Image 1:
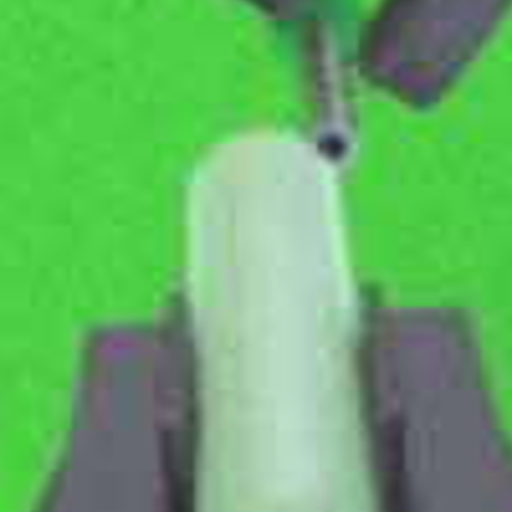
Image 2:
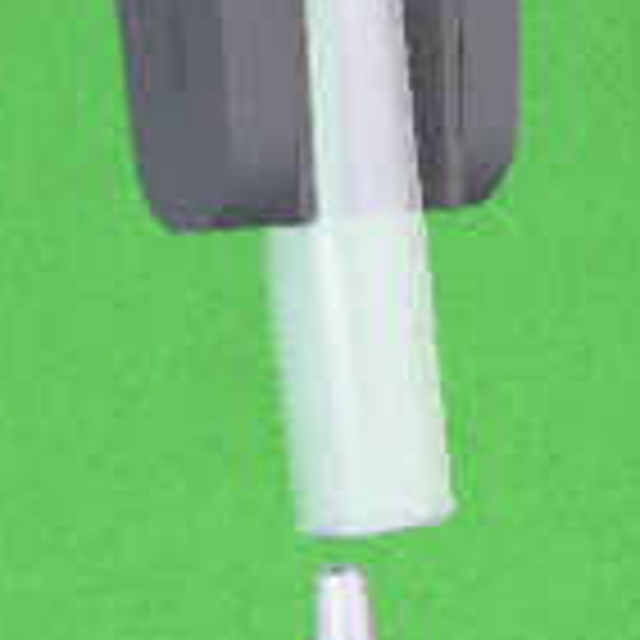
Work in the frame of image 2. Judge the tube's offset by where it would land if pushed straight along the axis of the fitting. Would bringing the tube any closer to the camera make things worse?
No
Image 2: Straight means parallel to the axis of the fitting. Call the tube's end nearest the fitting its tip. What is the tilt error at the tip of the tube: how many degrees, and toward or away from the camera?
3° toward the camera
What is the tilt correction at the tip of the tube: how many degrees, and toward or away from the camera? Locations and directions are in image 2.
3° away from the camera
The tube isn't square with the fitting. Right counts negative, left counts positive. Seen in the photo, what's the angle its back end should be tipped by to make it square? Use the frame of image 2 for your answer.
-4°
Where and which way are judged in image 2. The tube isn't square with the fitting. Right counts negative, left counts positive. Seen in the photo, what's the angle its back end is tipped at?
4°
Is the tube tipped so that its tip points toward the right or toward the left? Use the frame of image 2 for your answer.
Its tip points toward the right.
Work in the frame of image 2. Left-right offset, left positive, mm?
-2 mm
